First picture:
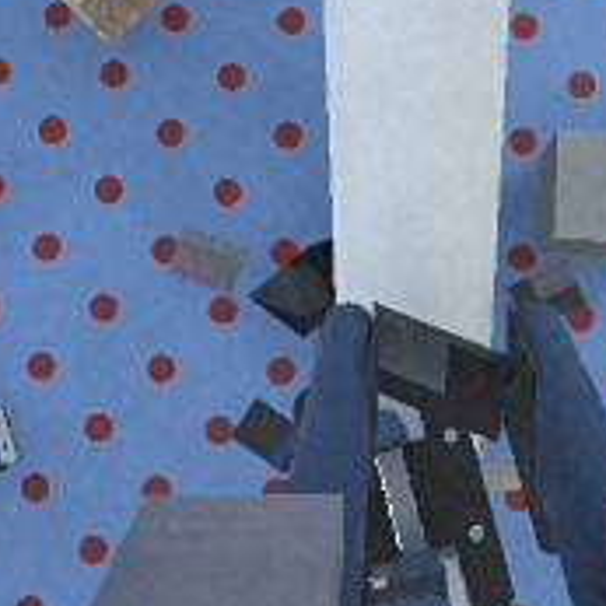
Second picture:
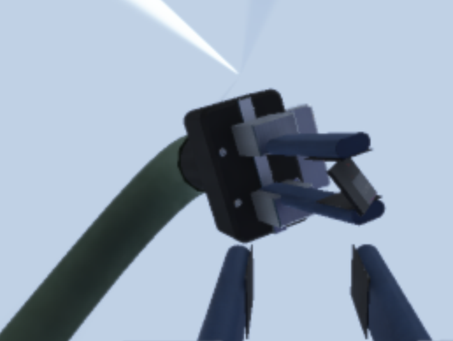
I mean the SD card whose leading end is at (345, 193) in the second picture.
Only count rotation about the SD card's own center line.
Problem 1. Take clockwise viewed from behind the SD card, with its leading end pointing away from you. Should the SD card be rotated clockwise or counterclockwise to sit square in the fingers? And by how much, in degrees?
Counterclockwise, 25 degrees
